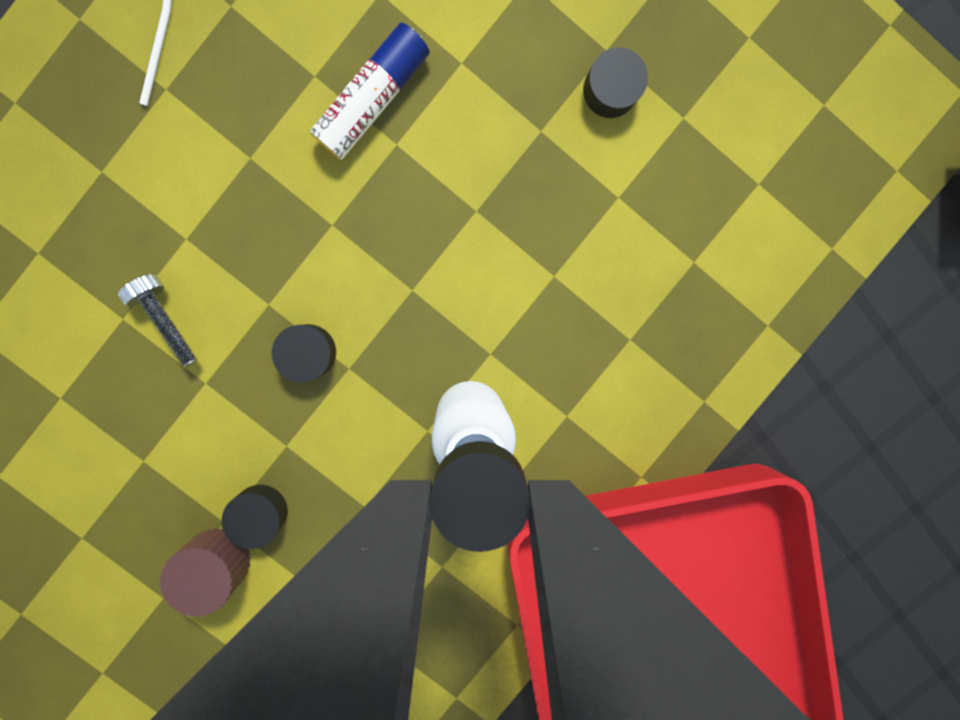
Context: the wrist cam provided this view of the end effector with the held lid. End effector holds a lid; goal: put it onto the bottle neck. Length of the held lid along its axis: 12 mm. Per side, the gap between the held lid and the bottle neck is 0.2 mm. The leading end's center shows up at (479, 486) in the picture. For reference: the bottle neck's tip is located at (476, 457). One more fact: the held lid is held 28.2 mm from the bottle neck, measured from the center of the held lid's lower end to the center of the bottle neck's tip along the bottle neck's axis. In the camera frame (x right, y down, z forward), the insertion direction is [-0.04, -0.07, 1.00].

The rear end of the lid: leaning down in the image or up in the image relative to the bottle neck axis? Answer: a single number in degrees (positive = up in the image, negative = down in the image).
-0.3
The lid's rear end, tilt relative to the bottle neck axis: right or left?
Left
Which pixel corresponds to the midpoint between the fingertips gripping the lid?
(479, 495)
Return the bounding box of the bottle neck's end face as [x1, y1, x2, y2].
[445, 427, 506, 487]
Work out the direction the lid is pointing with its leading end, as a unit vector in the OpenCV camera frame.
[0.00, -0.08, 1.00]
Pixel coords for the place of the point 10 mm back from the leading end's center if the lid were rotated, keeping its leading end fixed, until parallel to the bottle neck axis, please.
(481, 499)
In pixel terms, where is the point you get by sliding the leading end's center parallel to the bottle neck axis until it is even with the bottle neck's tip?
(476, 457)
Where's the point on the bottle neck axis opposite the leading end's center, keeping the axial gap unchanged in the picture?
(480, 486)
